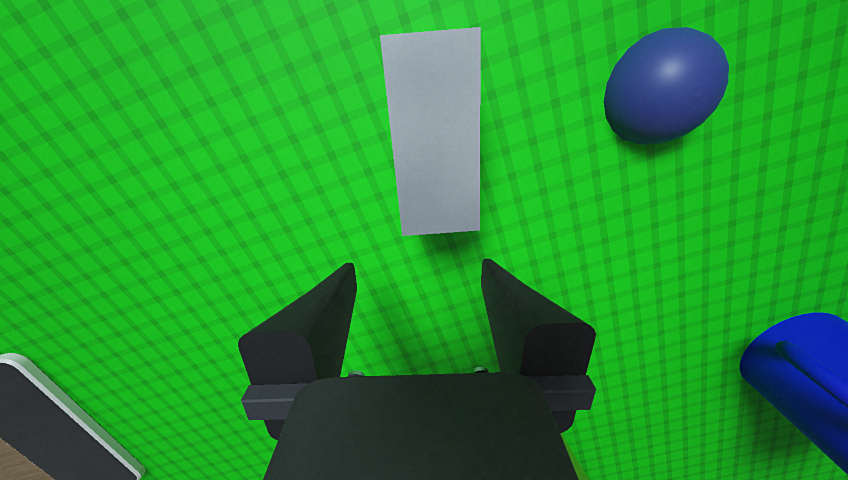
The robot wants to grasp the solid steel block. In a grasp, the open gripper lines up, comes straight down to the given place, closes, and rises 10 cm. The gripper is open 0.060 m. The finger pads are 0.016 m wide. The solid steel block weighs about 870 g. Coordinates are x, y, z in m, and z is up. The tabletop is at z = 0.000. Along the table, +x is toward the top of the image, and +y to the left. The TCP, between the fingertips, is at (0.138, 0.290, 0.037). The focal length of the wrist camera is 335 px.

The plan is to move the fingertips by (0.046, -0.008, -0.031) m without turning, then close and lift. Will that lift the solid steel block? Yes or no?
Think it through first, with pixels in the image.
Open fingertips: (373, 165) and (492, 162)
Their height above the table: 0.006 m
Way in: clear.
The fingers overlap it by 0.043 m from their tips.
Width at the pads: 0.032 m
Once gripped, the pads press on it head-on.
Weight: about 870 g
Center of mass: (433, 134), 0.017 m horizontally from the middle of where it's gripped
The pads can hold that.
Answer: Yes

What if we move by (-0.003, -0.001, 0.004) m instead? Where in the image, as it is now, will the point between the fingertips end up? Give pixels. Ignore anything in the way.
(419, 283)

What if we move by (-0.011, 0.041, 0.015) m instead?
(328, 313)
